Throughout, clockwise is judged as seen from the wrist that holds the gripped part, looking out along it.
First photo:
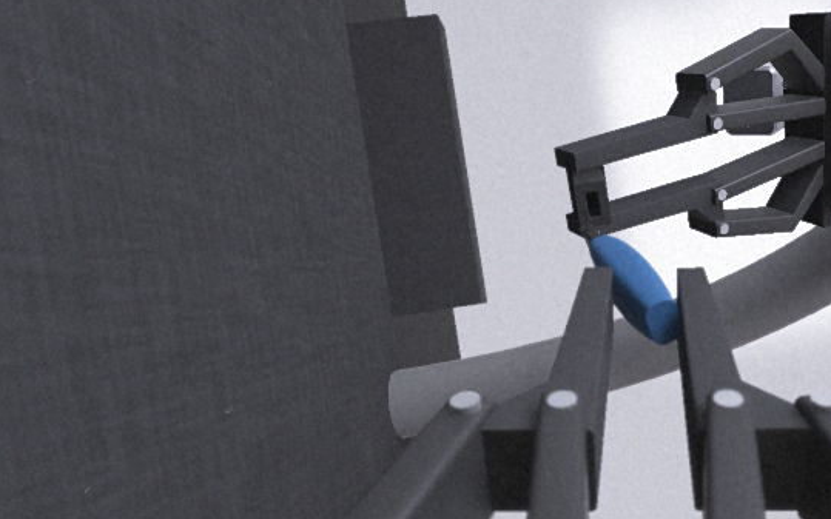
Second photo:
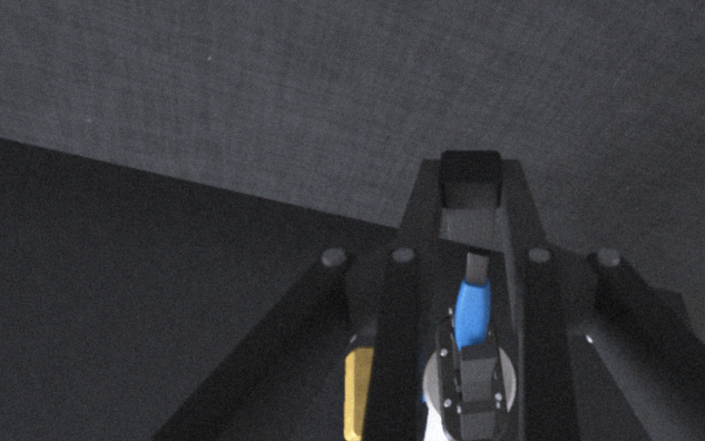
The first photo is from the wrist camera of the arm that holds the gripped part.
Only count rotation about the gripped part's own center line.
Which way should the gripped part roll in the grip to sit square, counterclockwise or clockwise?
clockwise
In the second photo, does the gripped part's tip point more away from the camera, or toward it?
toward
